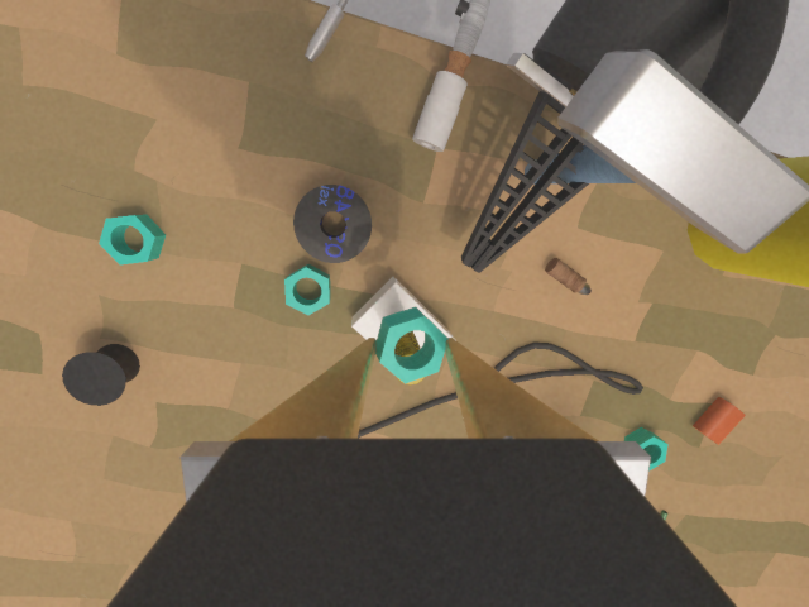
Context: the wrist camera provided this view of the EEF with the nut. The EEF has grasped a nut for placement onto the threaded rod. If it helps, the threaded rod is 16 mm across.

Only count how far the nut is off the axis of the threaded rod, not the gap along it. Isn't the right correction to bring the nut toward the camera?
No

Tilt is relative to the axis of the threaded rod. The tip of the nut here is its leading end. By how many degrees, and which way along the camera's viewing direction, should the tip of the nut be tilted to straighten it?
4° away from the camera

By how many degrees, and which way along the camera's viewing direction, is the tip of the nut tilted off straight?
4° toward the camera

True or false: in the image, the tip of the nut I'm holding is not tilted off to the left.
False
